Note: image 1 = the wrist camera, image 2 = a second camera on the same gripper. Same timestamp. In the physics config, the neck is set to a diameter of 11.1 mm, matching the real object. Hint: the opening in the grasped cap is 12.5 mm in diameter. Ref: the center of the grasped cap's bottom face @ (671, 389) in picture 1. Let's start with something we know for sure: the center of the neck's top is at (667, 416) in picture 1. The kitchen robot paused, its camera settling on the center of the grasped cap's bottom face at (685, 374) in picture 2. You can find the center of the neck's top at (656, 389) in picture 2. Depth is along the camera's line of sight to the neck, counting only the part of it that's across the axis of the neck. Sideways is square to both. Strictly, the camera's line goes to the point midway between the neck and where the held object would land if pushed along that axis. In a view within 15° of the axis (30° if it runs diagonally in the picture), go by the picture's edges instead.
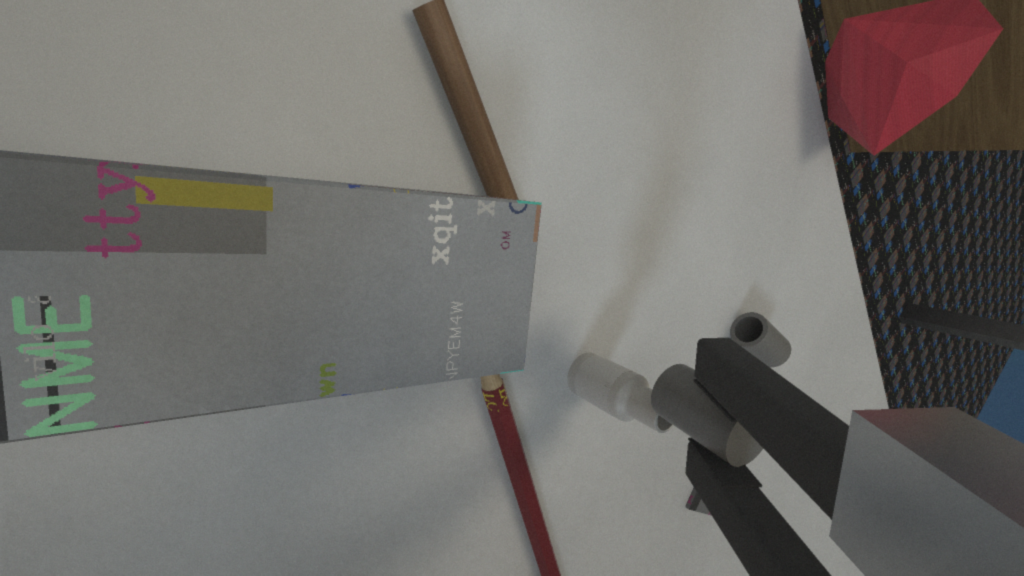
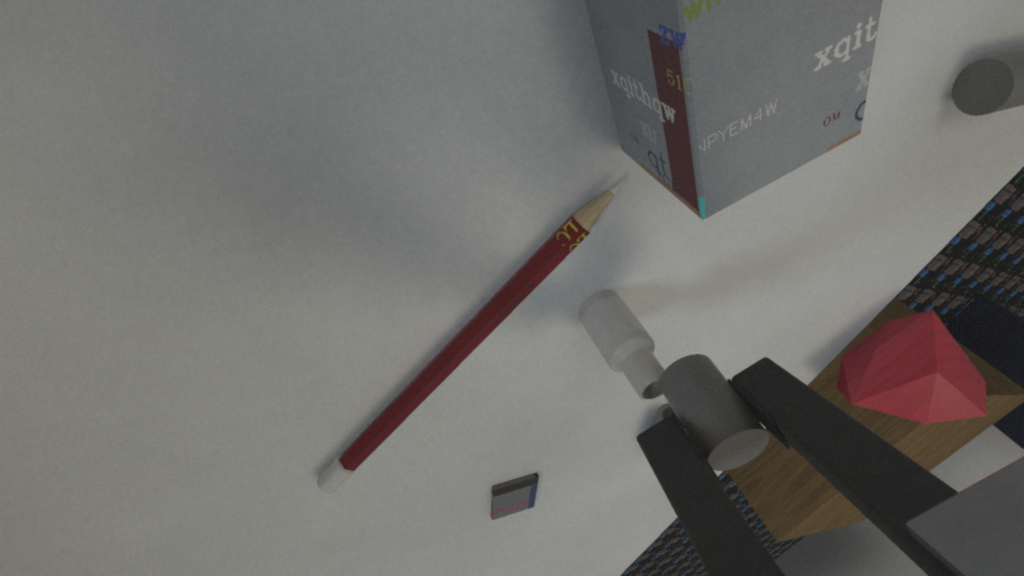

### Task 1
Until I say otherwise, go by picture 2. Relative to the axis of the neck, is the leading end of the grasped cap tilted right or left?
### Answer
Right
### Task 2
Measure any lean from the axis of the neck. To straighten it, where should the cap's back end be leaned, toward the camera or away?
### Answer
It should be leaned away from the camera.
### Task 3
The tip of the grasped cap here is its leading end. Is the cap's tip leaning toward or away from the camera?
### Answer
It's leaning away from the camera.
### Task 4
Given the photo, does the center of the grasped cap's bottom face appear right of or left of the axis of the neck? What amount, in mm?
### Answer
Right, 9.5 mm
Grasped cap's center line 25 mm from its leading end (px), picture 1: (743, 433)
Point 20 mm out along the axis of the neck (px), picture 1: (726, 447)
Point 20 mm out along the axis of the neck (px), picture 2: (695, 445)
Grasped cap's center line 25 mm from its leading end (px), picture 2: (734, 444)
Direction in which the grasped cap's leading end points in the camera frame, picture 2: [-0.23, -0.59, 0.77]
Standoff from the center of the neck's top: 1.1 mm
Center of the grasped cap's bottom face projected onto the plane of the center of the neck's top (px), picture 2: (683, 371)
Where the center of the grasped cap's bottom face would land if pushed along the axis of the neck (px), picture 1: (669, 388)
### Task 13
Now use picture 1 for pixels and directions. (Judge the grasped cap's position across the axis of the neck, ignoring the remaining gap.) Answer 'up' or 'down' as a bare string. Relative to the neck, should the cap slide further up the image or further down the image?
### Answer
down
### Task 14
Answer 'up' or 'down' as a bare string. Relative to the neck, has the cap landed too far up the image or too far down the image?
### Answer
up
